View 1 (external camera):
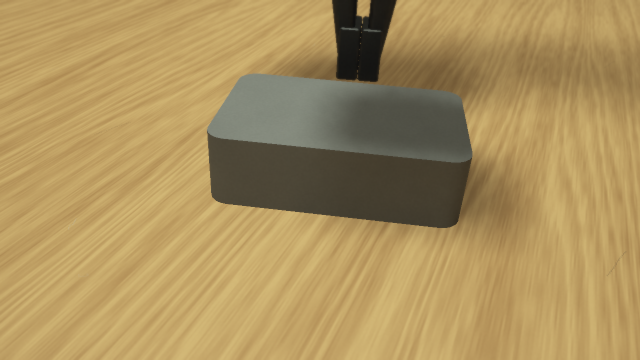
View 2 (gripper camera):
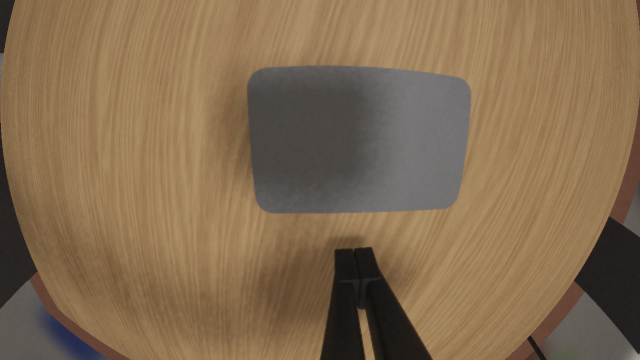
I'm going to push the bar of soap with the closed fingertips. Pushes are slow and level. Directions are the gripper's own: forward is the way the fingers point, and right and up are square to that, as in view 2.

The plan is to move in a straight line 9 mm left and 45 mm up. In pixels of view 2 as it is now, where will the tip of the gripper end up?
(331, 172)

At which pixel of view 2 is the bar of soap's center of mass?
(361, 137)

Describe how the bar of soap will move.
It slides, and turns clockwise by about 10° (seen from above).

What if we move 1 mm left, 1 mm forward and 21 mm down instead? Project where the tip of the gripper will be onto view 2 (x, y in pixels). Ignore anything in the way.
(348, 291)
